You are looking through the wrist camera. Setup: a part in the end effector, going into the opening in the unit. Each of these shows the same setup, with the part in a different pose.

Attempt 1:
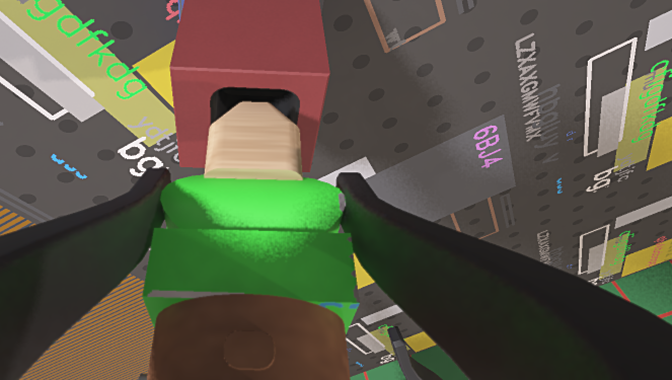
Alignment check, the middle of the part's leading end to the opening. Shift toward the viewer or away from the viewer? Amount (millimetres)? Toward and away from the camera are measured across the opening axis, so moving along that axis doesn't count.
Away, 5.4 mm
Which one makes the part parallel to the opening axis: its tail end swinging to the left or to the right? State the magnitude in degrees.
0°
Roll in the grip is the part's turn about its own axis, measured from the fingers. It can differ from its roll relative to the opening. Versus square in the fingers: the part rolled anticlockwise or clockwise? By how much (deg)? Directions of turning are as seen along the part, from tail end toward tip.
0°
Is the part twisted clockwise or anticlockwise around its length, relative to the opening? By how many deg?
Anticlockwise, 2°
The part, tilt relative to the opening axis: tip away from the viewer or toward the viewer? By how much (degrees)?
Toward, 2°
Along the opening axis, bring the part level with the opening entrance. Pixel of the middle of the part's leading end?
[254, 106]

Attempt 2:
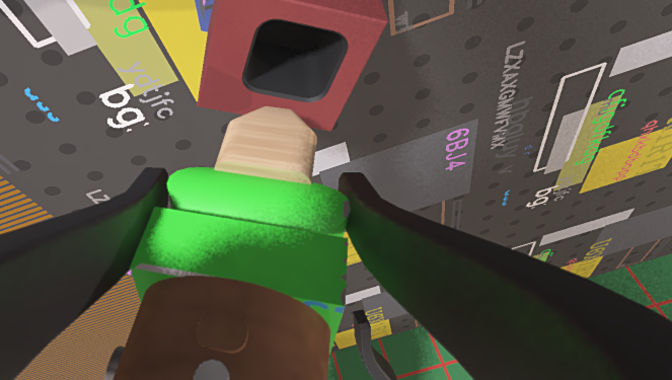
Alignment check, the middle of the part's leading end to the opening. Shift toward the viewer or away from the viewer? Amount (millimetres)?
Toward, 12.4 mm
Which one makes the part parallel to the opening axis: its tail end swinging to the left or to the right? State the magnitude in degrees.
Right, 9°
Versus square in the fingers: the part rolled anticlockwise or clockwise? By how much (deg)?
0°
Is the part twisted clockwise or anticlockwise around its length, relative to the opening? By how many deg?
Anticlockwise, 13°
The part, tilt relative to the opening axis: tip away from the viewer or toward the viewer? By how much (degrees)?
Away, 3°
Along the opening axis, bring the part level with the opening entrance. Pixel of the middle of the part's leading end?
[276, 100]

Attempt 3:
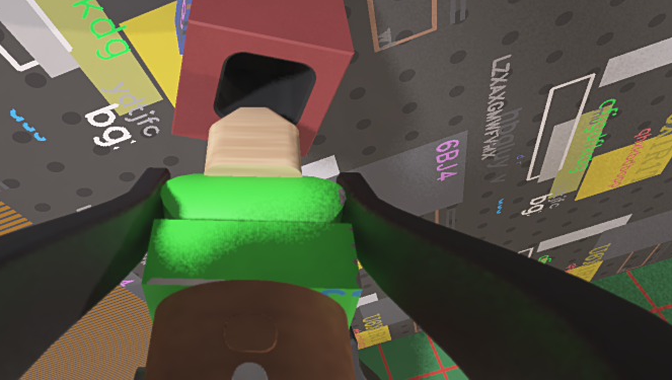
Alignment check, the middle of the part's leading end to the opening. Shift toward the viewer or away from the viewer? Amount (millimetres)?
Toward, 7.0 mm
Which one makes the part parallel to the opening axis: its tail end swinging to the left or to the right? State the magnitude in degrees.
0°
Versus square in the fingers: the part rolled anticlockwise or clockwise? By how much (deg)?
0°
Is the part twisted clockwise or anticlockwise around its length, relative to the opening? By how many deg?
Anticlockwise, 12°
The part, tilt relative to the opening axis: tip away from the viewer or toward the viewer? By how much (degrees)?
Away, 3°
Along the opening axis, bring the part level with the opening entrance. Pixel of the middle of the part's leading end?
[254, 113]

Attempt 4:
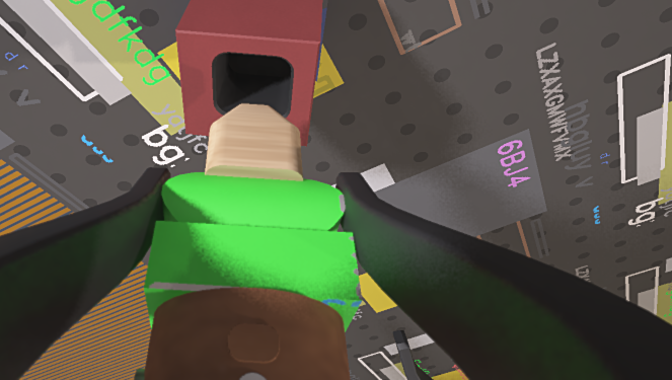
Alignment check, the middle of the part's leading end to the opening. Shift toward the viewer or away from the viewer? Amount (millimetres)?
Away, 4.0 mm
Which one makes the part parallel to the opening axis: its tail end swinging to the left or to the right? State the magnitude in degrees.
Left, 7°
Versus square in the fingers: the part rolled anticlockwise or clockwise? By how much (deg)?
Clockwise, 4°
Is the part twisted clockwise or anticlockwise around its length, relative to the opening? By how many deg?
Clockwise, 4°
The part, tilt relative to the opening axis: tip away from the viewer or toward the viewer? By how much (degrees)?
Toward, 3°
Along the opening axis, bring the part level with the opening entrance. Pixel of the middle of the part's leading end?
[261, 79]

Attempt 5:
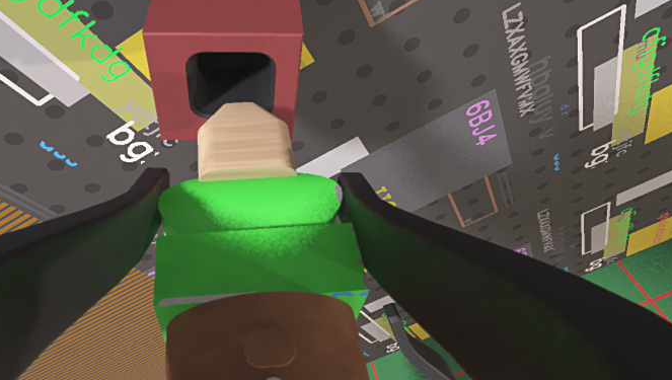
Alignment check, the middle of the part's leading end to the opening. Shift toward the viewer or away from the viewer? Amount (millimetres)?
Toward, 1.8 mm
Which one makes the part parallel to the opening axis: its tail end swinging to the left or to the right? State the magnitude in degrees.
Left, 5°
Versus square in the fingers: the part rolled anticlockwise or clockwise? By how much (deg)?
0°
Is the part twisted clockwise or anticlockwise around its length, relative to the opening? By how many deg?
0°
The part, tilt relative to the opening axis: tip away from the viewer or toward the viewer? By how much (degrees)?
Toward, 2°
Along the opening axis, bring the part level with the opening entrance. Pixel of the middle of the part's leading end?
[240, 92]

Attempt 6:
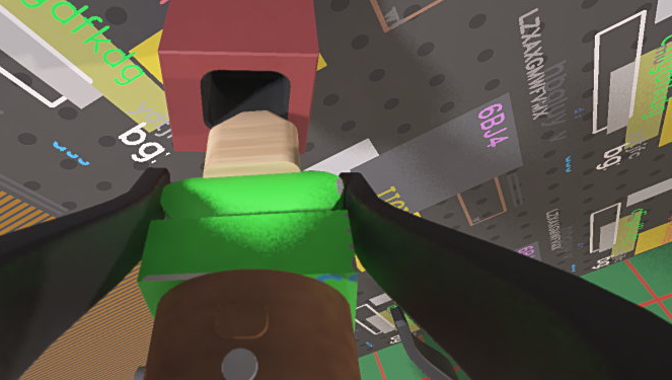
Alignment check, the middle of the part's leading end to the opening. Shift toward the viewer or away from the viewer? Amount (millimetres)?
Toward, 1.6 mm
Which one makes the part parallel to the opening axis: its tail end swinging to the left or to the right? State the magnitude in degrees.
0°
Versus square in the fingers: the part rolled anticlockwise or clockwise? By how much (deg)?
Anticlockwise, 7°
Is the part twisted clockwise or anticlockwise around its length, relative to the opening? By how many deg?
Anticlockwise, 7°
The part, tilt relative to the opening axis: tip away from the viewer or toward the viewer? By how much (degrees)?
Away, 8°
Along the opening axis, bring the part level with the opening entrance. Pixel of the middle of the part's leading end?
[256, 108]
